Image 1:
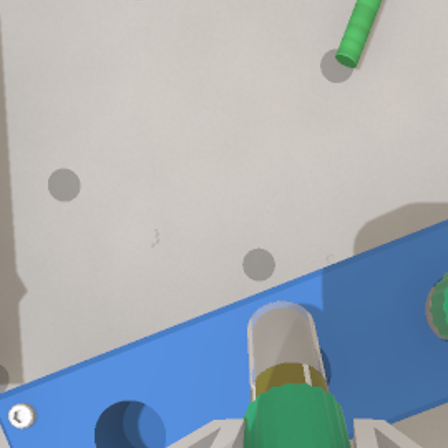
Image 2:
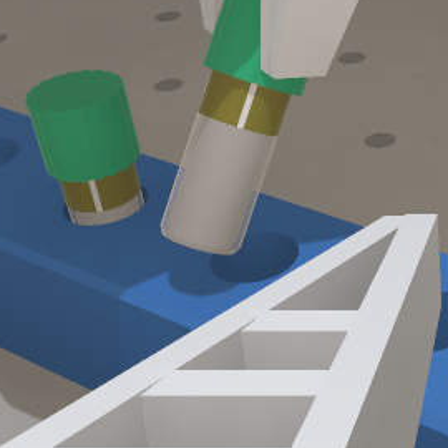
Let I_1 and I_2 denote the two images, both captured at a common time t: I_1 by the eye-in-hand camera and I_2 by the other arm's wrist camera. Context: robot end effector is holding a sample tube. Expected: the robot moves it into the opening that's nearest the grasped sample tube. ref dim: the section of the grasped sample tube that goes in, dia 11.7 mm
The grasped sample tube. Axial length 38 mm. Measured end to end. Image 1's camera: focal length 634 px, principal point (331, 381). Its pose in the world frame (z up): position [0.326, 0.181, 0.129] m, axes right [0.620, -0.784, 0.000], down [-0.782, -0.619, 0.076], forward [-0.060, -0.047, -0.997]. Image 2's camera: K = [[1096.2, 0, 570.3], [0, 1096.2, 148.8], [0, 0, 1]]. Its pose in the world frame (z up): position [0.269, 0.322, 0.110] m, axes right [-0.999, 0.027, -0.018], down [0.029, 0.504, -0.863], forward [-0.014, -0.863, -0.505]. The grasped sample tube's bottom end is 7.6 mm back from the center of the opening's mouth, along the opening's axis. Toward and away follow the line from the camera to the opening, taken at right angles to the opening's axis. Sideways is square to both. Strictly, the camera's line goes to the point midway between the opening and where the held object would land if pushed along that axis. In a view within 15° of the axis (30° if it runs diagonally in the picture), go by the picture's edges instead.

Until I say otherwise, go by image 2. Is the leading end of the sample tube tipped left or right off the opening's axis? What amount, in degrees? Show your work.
Leading end at (198, 242)
20 mm back along its center line: (241, 112)
If it were straight, that would be at (171, 122)
The difference has a component of 71.5 px right
At about 7.43 px/mm, that's 71.5 / 7.43 = 9.6 mm
Its tail end leans asin(9.6 / 20) = 29° that way, so its leading end points left
=> Left, 29 deg
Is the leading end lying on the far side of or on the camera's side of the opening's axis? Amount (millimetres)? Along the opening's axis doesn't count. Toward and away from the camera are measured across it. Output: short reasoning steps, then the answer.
Leading end at (198, 242), opening at (254, 256)
Gap along the axis ≈ 7.6 mm
Pushed straight in, it lands at (208, 284)
Its miss has a component of 16.5 px towards the camera
Scale that way ≈ 3.71 px/mm
Offset = 16.5 / 3.71 = 4.4 mm
=> Camera's side, 4.4 mm
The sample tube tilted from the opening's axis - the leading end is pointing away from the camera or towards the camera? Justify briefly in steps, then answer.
If it were straight, the sample tube would be seen about 57° from end-on
It's seen about 78° from end-on
Its tail end leans 78 - 57 = 21° away from the camera, so its leading end points towards the camera
=> Towards
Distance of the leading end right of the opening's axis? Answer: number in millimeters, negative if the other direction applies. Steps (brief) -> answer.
Leading end at (198, 242), opening at (254, 256)
Gap along the axis ≈ 7.6 mm
Pushed straight in, it lands at (208, 284)
Its miss has a component of 50.7 px left
Scale that way ≈ 6.9 px/mm
Offset = 50.7 / 6.9 = 7.3 mm
=> -7.3
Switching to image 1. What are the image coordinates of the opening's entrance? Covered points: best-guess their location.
(294, 372)
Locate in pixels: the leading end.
(280, 327)
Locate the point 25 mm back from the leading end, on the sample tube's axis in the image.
(293, 422)
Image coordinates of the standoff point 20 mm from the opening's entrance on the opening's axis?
(287, 380)
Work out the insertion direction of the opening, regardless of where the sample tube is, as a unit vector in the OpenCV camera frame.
[0.00, -0.08, 1.00]
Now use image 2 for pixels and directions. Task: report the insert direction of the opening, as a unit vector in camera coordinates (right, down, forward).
[0.02, 0.86, 0.50]
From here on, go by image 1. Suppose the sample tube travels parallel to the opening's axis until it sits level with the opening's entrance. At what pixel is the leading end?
(284, 327)
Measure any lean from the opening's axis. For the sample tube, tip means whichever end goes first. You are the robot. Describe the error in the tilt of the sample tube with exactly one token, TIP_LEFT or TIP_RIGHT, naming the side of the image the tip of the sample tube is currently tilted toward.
TIP_LEFT
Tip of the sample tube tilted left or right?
Left
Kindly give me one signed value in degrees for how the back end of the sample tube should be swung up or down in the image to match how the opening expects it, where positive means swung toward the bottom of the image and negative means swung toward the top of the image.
-33°
